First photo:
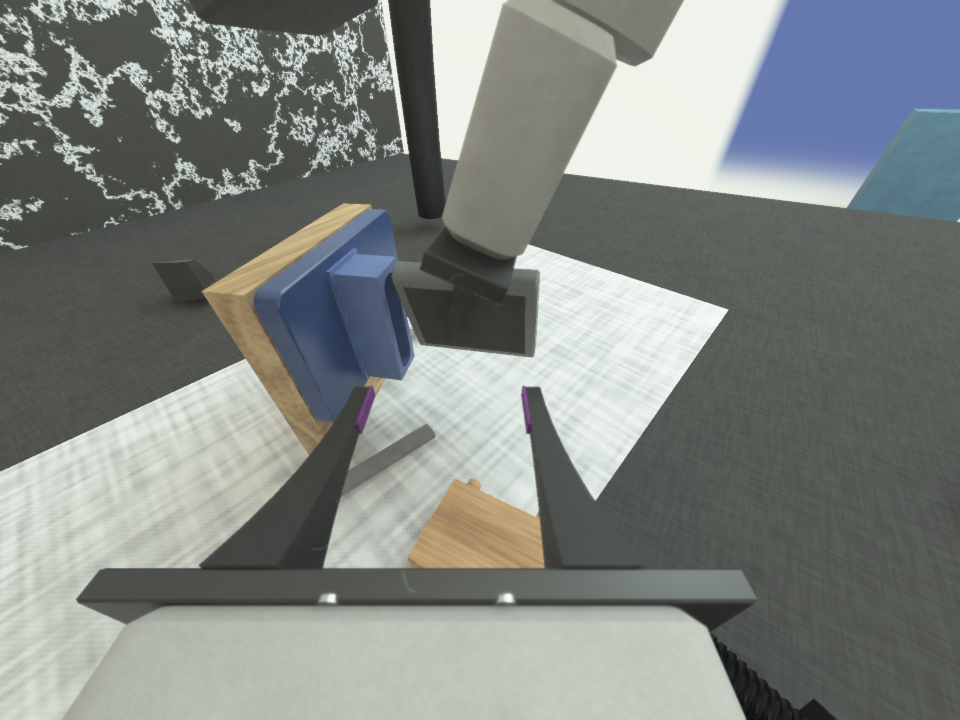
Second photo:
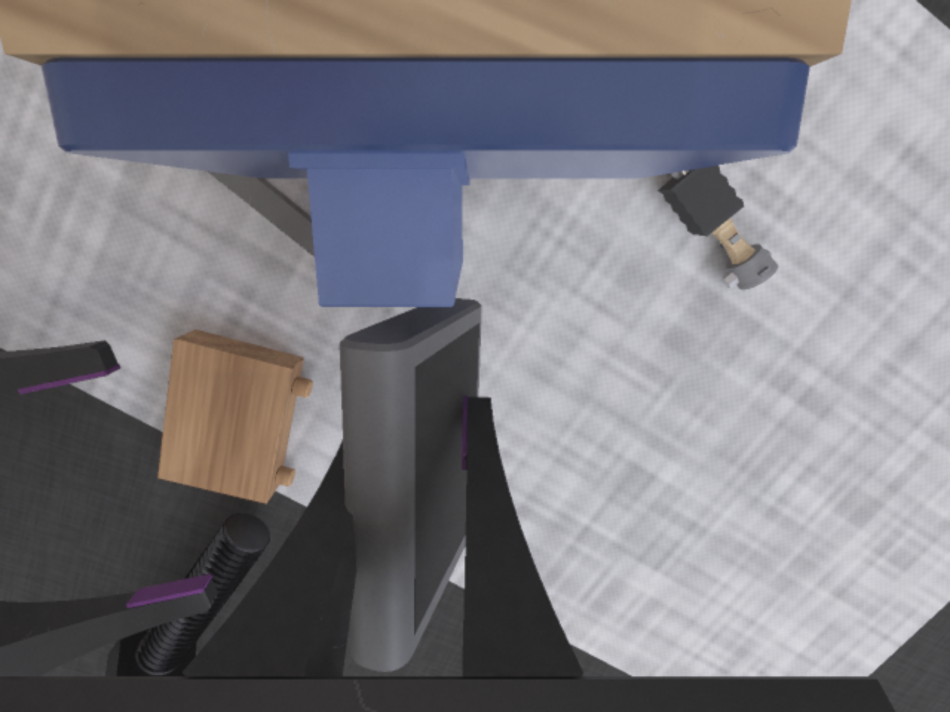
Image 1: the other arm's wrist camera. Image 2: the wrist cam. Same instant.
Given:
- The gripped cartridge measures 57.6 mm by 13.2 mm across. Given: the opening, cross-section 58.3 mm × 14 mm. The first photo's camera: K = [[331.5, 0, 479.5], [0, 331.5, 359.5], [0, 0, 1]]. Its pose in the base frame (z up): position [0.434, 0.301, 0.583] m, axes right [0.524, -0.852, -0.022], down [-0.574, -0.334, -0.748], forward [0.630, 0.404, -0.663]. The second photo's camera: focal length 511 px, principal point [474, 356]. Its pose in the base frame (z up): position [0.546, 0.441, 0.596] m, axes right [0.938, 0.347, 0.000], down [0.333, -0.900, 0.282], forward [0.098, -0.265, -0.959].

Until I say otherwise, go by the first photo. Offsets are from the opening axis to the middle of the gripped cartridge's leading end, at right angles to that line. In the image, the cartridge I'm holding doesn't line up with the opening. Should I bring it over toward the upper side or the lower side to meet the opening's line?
lower
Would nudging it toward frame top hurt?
Yes
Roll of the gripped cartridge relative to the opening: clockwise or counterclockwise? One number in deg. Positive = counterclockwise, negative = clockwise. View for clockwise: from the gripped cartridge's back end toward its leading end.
15
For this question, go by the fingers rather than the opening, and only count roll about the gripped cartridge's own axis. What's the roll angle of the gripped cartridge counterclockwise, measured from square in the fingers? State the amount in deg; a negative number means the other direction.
15
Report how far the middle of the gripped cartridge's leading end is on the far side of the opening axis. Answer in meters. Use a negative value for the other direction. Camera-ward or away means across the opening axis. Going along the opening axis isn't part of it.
-0.0017
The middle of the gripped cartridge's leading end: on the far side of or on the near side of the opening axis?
near side
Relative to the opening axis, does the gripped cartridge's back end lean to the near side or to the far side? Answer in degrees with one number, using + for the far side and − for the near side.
-2
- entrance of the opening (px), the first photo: [399, 323]
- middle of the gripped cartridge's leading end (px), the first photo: [410, 307]
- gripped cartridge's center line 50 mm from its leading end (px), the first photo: [501, 315]
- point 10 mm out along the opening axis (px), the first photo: [416, 325]
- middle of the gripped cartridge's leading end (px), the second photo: [424, 315]
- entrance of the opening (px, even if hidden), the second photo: [410, 279]
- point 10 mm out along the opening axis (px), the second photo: [412, 322]
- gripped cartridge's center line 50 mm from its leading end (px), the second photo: [423, 517]
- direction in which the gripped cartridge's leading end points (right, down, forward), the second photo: [0.03, -0.97, -0.26]
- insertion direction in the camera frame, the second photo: [0.00, -0.96, -0.28]
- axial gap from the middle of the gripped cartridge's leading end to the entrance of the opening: 0.0067 m
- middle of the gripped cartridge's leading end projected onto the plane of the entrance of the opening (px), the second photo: [424, 285]
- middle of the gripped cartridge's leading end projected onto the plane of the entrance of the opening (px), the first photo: [398, 306]
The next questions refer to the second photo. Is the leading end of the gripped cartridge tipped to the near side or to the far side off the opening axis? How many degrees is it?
far side, 1°
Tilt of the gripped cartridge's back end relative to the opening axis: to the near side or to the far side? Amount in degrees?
near side, 1°
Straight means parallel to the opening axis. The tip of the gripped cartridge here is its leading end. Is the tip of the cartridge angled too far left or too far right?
Too far right
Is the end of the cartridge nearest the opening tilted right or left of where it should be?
right
